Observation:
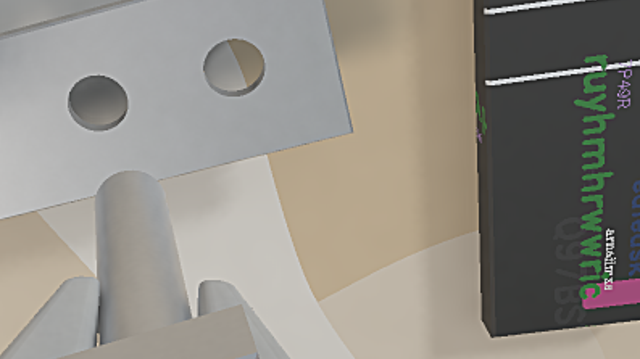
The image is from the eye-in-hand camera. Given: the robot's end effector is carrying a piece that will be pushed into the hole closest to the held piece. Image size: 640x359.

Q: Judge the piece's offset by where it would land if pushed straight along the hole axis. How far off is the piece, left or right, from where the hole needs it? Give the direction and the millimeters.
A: 5.8 mm right
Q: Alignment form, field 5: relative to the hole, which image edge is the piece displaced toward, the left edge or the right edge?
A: Right edge
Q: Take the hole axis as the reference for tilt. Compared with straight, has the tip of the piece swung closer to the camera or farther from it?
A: farther
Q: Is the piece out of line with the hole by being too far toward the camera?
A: Yes
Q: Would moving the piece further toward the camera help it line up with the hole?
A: No
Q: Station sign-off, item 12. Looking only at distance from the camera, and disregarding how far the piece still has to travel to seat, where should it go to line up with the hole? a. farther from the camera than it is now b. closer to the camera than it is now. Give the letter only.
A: a
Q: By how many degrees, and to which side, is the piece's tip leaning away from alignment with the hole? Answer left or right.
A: 4 degrees, left
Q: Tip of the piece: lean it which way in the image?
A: Right
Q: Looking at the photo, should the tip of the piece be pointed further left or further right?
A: It should be pointed further right.
